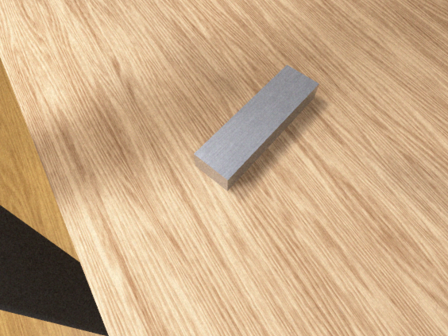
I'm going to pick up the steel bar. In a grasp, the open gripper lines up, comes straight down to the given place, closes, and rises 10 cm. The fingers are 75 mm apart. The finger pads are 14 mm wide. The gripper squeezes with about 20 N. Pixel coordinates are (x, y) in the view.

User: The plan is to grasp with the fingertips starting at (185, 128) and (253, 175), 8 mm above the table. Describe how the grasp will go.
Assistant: It swings in the fingers, since they grip too far from its center of mass.
